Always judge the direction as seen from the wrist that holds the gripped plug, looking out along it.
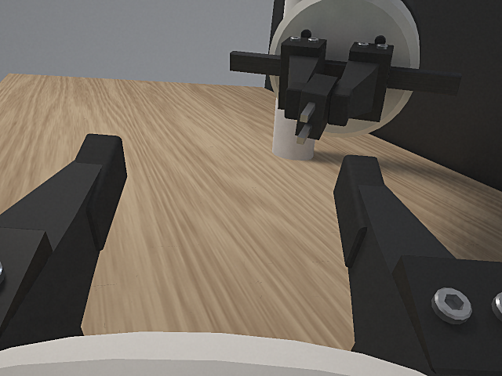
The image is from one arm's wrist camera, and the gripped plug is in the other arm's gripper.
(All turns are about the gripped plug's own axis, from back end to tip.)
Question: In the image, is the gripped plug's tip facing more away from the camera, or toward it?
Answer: Toward
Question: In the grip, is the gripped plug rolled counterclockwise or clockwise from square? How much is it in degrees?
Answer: 4.1° counterclockwise
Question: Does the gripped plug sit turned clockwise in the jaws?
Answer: No
